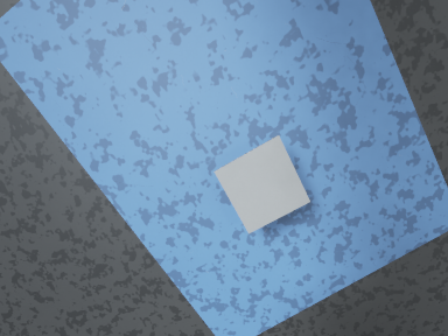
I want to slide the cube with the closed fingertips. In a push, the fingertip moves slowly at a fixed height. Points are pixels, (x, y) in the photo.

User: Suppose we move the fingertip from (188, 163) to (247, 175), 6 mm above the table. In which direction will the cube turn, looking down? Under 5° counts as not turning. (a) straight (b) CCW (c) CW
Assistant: c
